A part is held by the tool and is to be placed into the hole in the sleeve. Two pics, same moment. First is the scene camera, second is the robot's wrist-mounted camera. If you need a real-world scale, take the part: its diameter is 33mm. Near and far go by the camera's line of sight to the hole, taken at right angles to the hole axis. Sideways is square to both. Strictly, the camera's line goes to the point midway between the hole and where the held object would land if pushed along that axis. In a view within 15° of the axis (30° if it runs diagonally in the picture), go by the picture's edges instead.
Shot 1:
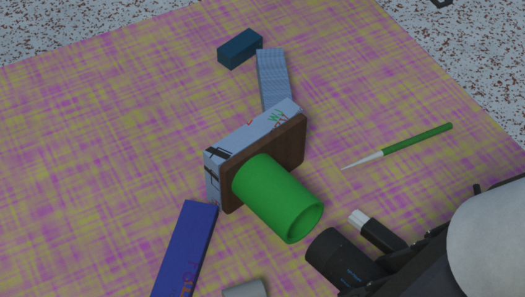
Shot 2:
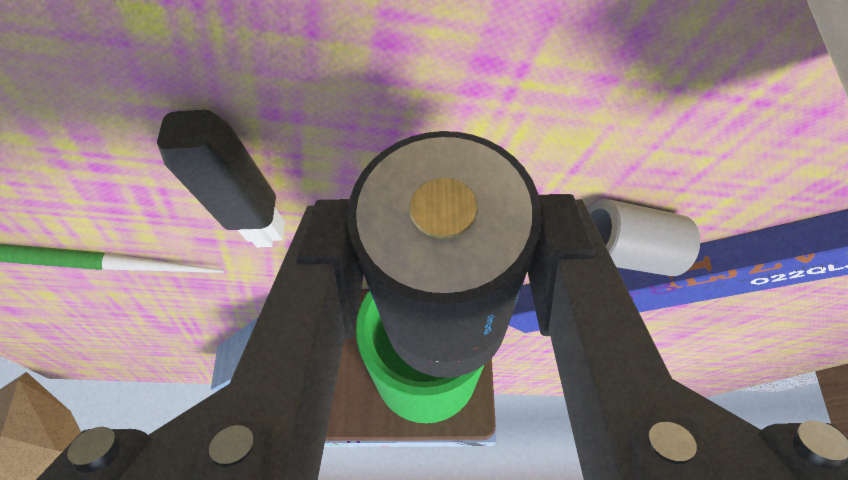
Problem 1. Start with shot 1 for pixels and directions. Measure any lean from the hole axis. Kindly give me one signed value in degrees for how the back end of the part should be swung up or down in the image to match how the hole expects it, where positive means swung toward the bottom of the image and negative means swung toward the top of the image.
+1.8°
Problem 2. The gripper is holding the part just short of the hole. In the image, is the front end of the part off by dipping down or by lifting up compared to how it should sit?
down
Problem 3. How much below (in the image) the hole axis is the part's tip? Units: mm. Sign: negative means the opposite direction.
3.7
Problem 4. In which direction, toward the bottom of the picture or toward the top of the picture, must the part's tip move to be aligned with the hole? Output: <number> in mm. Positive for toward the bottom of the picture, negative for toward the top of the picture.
-3.7
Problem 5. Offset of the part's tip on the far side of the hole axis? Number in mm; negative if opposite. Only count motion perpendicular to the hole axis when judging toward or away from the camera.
-6.0
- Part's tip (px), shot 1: [319, 243]
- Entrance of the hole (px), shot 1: [304, 223]
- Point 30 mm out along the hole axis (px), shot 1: [331, 248]
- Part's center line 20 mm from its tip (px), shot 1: [338, 260]
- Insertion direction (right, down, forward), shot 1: [-0.66, -0.58, 0.48]
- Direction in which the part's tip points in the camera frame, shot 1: [-0.68, -0.57, 0.46]
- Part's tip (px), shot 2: [445, 316]
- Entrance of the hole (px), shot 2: [424, 326]
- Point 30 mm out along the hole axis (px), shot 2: [423, 293]
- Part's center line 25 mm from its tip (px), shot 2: [445, 283]
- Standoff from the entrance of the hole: 22.5 mm
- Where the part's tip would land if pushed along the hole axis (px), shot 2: [444, 337]
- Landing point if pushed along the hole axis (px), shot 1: [299, 225]
